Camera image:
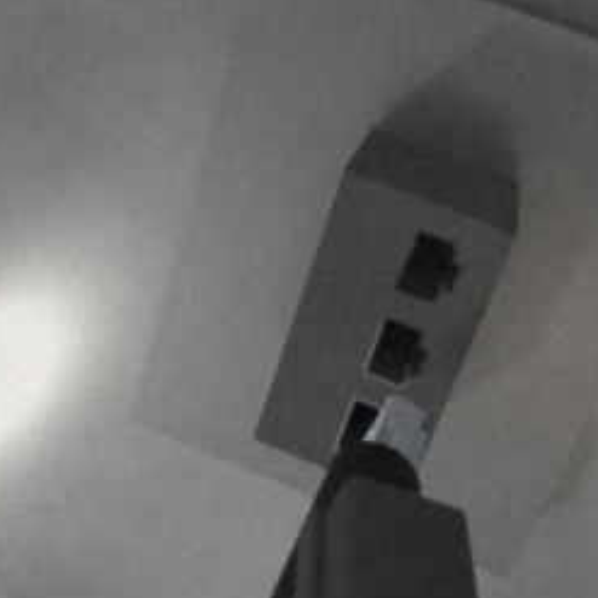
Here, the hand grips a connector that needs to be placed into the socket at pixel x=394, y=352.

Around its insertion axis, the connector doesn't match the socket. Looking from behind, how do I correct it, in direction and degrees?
Counter-clockwise by 9°
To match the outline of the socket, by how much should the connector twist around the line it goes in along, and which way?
Anticlockwise, 9°.
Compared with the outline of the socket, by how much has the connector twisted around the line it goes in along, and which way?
Clockwise, 9°.
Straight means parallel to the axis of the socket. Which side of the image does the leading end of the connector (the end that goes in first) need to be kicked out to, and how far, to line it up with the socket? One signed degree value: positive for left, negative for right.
3°
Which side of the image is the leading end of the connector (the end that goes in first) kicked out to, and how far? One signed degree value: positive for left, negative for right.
-3°
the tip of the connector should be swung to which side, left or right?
left
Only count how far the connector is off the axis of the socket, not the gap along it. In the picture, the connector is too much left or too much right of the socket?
Too much right
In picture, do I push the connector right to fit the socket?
No
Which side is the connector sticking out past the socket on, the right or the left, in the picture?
right
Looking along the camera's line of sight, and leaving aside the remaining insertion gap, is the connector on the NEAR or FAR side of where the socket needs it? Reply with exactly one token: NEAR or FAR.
FAR
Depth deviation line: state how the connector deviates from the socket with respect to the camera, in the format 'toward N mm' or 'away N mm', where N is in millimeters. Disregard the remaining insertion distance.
away 7.0 mm
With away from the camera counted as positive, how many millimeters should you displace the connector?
-7.0 mm
